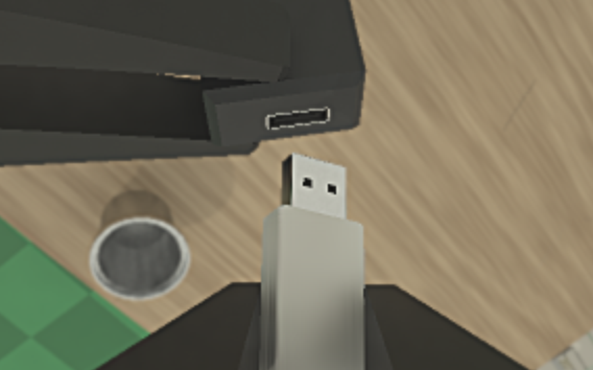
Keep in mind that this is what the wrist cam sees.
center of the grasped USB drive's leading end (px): (314, 163)
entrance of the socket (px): (298, 118)
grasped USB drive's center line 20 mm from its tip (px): (313, 260)
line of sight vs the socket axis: 59°
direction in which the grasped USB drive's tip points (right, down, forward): [0.01, -0.91, 0.42]
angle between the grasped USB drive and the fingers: 57°
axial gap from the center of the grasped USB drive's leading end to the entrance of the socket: 12.2 mm
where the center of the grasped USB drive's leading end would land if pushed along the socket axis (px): (304, 110)
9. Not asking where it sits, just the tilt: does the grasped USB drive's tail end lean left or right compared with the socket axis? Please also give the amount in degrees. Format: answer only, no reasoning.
left, 9°
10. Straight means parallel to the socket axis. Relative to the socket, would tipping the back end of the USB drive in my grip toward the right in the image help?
Yes
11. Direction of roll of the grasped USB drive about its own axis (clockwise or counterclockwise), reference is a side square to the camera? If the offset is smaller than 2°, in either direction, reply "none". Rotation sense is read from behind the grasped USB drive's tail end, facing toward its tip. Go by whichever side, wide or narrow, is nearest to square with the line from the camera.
clockwise
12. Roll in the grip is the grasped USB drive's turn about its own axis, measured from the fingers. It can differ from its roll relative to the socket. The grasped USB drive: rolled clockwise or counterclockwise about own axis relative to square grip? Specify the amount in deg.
clockwise, 29°
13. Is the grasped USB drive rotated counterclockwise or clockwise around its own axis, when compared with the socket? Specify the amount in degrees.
clockwise, 29°
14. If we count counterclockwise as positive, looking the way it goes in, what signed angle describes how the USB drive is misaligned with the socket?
-29°
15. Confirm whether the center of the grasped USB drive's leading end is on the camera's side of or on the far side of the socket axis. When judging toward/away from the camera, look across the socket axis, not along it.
camera's side
